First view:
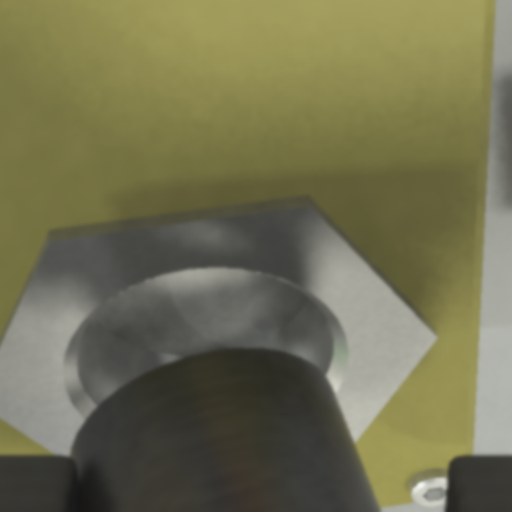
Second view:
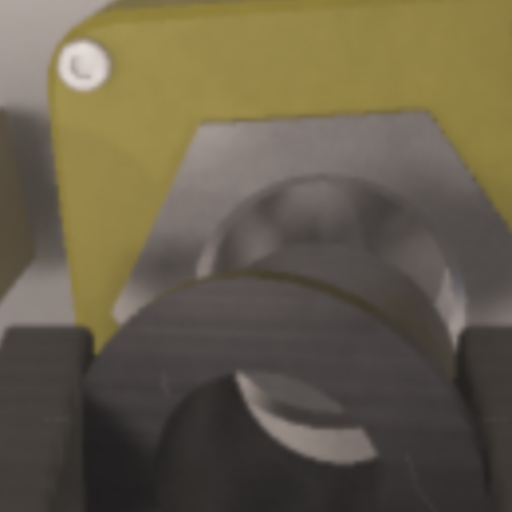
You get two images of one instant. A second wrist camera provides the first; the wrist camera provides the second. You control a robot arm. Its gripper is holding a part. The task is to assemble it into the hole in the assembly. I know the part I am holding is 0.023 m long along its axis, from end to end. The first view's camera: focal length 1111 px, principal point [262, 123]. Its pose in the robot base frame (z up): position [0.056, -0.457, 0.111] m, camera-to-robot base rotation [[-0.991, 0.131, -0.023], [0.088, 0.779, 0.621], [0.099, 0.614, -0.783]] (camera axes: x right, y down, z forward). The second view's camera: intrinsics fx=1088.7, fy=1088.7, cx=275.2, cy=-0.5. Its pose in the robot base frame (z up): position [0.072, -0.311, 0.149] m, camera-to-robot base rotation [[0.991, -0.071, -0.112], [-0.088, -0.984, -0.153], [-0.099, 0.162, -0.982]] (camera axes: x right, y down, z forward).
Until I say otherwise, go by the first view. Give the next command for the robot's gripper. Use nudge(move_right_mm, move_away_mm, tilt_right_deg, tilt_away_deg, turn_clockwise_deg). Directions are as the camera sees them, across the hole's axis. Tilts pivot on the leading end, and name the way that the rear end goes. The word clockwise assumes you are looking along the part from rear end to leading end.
nudge(0.6, 2.2, -10, -3, 0)
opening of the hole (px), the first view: [207, 369]
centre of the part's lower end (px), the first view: [205, 437]
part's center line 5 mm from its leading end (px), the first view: [218, 481]
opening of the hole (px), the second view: [328, 304]
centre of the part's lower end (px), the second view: [329, 368]
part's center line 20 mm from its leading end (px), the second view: [277, 470]
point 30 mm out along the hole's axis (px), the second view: [309, 458]
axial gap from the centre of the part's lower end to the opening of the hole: 10 mm
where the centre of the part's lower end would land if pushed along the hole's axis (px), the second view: [334, 323]
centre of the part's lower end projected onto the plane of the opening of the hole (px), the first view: [200, 356]

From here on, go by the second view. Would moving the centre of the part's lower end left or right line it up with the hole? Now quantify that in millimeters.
left, 1 mm

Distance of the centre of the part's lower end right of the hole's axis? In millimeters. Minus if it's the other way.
1

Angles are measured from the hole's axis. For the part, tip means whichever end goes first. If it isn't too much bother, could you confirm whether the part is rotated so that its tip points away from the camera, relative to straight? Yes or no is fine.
Yes
